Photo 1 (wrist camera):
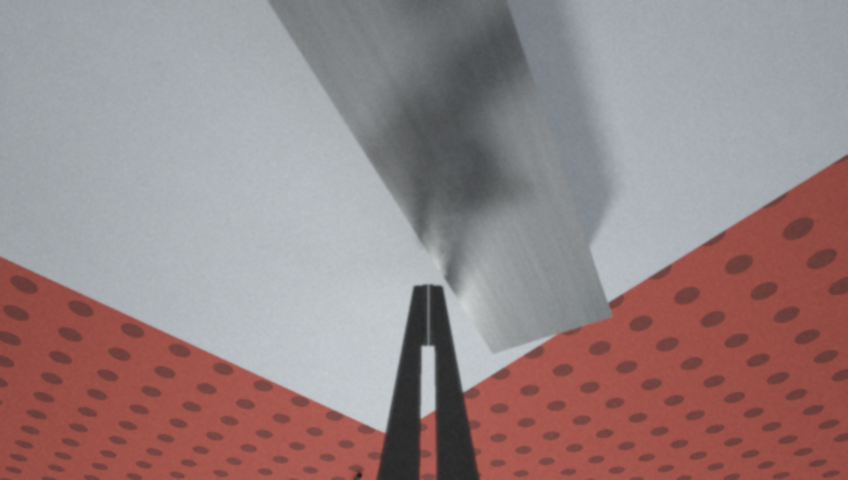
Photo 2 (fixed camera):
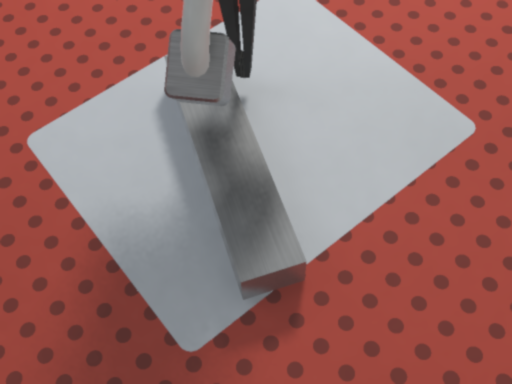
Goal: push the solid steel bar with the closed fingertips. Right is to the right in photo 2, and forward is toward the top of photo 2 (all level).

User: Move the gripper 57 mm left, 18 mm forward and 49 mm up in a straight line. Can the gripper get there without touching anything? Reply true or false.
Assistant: false
